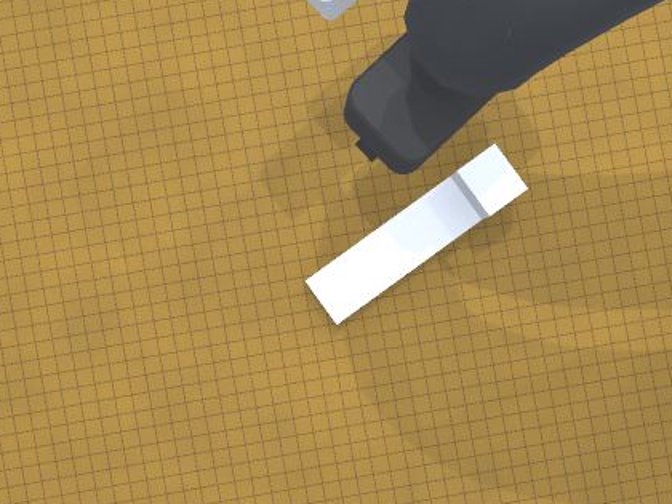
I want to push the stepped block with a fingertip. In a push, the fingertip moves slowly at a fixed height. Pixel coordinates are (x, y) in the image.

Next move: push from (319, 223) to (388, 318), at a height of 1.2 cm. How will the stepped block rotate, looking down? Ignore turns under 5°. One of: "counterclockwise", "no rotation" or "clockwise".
counterclockwise
